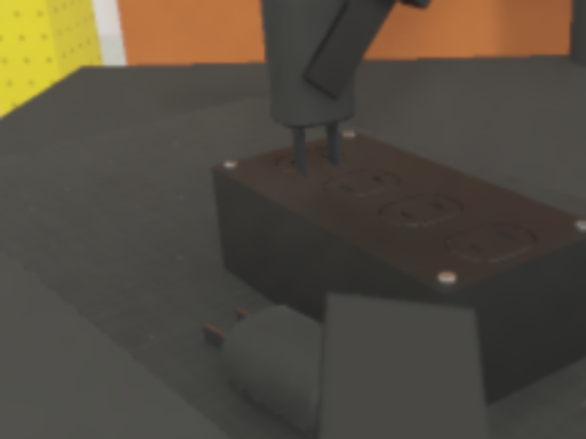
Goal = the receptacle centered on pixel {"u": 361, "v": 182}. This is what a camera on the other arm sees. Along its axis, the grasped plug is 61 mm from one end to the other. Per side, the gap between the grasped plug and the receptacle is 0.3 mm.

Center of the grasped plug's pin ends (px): (318, 169)
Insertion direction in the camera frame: [0.04, 0.91, 0.41]
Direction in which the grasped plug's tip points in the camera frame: [0.04, 0.91, 0.41]
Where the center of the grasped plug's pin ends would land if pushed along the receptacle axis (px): (319, 186)
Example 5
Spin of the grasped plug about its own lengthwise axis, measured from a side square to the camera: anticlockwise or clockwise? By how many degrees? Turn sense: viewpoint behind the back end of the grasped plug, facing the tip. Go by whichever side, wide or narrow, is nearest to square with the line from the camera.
Can't tell exactly from this view: somewhere between 7° anticlockwise and 38° anticlockwise. I'd look again from closer, or from another side.
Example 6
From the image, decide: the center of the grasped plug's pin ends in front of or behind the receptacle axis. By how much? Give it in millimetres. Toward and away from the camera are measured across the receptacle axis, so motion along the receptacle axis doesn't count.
Hard to tell from this view: somewhere between 11 mm in front and 1 mm behind. A closer look or another angle would help.
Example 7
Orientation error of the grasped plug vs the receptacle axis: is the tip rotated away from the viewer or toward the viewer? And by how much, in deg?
0°
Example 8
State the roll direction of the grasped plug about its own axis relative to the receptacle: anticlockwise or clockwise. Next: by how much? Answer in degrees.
Hard to tell from this view: somewhere between 22° clockwise and 9° anticlockwise. A closer look or another angle would help.
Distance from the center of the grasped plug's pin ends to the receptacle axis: 15 mm
